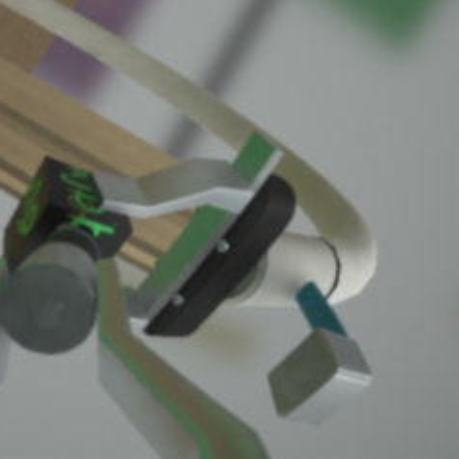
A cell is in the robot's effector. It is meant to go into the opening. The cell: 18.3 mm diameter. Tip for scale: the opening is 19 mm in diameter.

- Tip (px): (70, 254)
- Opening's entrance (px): (69, 246)
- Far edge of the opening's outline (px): (72, 266)
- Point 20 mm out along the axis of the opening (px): (75, 289)
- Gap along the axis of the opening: 0.62 cm
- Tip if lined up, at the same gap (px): (71, 258)
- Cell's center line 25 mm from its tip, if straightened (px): (78, 312)
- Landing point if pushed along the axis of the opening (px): (69, 242)
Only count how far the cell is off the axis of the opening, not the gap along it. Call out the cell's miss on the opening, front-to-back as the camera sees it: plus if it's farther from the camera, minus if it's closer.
-2.1 mm
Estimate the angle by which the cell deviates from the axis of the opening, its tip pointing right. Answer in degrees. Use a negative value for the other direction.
+5
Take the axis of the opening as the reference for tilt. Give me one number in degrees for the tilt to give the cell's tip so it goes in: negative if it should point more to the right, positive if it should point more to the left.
+5°
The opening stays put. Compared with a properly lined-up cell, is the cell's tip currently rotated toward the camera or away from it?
The tip is rotated 34° away from the camera.
